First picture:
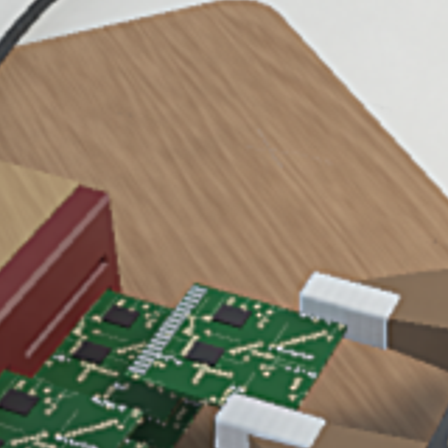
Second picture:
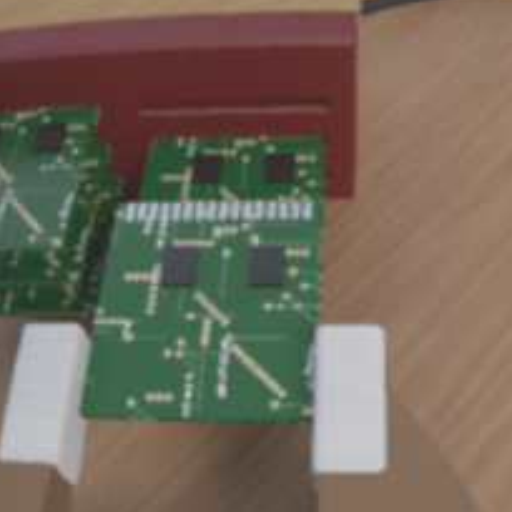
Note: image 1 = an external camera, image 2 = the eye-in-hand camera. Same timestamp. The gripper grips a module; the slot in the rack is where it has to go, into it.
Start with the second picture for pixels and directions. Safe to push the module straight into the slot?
Yes. It's lined up and straight, so guide it straight in.
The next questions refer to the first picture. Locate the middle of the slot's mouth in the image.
(68, 303)
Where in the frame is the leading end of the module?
(160, 329)
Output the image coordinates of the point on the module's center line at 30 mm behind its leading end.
(280, 364)
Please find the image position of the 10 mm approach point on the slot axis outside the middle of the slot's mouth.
(106, 314)
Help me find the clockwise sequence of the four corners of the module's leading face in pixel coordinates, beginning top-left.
(194, 282), (194, 287), (123, 379), (123, 374)
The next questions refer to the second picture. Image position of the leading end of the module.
(218, 203)
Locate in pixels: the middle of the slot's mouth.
(230, 106)
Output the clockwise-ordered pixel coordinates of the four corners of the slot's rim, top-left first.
(139, 105), (324, 100), (324, 109), (141, 113)
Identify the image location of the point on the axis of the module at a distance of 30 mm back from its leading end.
(199, 361)
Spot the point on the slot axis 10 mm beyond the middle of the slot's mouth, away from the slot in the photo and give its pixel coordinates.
(225, 144)
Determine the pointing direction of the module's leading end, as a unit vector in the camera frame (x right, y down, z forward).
[0.01, -0.86, 0.51]
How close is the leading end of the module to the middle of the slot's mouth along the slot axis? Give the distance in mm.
24 mm
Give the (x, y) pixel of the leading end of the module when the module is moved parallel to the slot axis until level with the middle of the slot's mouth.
(231, 106)
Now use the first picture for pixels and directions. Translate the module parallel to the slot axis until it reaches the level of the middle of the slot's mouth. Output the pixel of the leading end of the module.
(68, 302)
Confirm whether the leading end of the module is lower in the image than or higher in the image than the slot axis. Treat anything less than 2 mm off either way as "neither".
neither
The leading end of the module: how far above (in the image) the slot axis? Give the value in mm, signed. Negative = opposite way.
0
